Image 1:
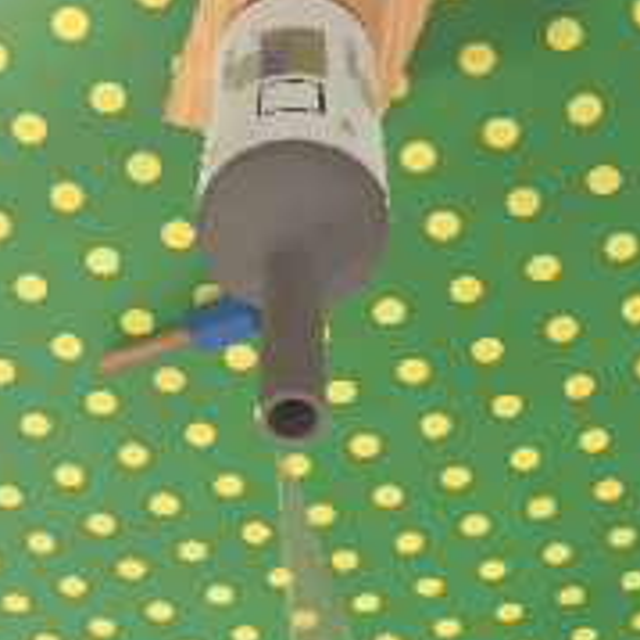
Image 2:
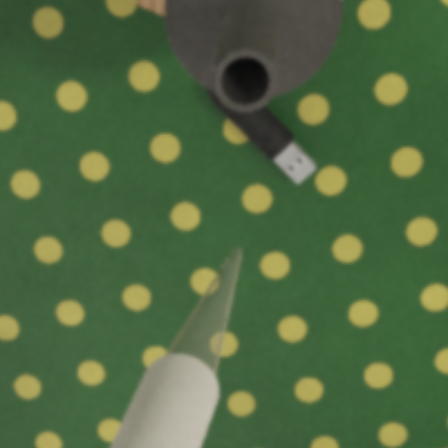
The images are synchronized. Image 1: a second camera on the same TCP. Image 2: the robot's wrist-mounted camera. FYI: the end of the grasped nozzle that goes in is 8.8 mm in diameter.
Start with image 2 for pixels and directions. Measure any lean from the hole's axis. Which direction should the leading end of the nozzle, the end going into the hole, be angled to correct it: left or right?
left
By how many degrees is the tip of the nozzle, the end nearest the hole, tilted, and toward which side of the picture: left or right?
7.7° to the right
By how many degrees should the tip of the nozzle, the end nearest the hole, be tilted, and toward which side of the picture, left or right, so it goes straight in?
7.7° to the left
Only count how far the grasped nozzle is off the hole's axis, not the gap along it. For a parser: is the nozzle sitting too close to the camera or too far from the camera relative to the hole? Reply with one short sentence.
It is too far from the camera.
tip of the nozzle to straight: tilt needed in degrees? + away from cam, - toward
+3.1°
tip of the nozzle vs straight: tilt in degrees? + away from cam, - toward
-3.1°
